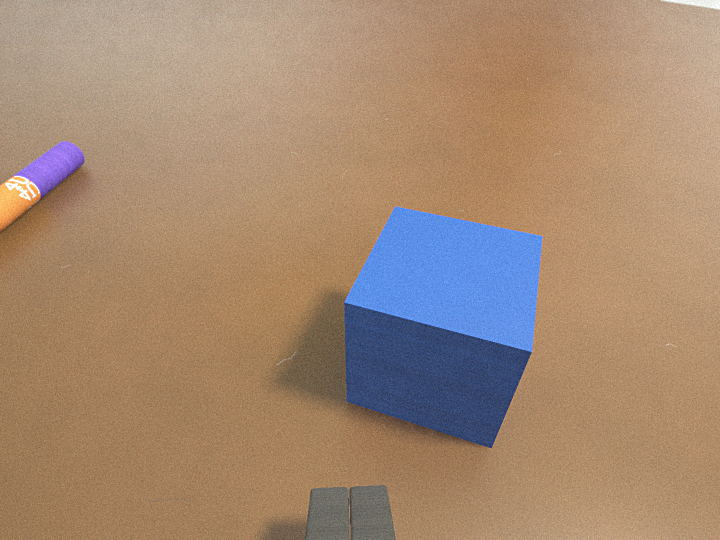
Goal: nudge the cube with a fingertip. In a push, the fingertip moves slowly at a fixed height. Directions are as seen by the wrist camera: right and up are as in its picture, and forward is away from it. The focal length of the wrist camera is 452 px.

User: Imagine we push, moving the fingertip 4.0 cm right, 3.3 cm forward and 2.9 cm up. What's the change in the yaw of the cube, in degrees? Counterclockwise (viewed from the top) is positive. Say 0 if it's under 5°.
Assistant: 28
